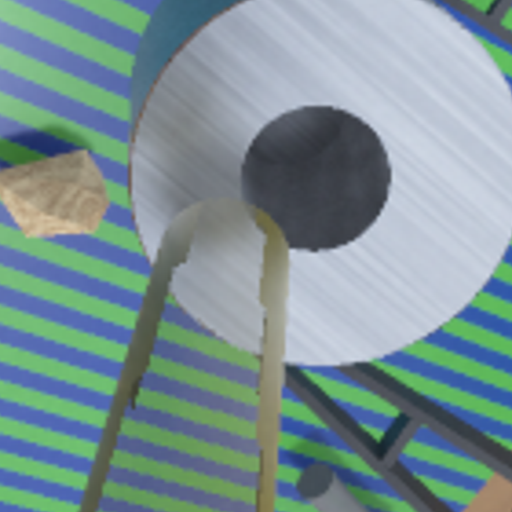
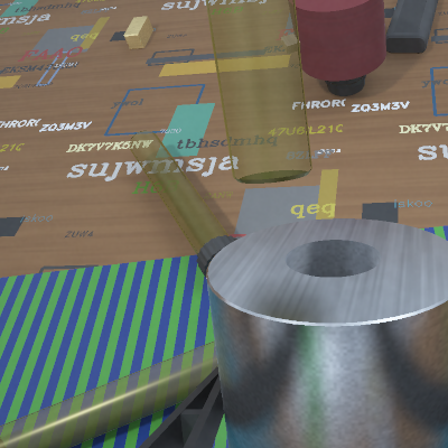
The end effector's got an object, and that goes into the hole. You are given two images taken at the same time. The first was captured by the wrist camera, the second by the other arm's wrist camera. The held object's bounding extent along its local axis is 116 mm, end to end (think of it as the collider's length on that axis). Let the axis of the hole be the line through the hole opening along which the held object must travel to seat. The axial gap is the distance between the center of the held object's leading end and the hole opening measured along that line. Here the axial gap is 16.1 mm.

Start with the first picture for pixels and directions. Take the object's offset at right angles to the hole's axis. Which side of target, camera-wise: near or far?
Far.
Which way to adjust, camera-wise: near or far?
Near.
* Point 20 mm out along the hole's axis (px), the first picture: (331, 217)
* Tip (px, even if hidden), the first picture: (223, 259)
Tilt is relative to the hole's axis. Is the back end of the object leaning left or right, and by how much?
Left, 6°
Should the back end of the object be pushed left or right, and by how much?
Right, 6°
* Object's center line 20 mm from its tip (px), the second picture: (260, 80)
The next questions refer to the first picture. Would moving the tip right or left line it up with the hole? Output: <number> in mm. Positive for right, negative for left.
14.8
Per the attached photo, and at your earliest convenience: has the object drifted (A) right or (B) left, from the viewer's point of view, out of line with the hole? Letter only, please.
B
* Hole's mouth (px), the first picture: (315, 179)
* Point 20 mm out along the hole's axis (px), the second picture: (331, 166)
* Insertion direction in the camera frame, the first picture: [-0.01, -0.29, 0.96]
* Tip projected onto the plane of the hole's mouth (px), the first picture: (218, 226)
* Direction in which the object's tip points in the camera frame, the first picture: [0.09, -0.30, 0.95]
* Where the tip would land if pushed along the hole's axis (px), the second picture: (278, 244)
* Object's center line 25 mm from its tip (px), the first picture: (212, 324)
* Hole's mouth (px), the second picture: (333, 257)
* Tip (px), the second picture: (273, 176)
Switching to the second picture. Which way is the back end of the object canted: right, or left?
It's canted left.
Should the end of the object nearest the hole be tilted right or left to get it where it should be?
left
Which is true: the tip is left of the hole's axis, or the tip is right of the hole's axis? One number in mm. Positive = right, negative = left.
-12.2
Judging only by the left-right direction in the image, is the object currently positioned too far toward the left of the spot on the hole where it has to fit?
Yes
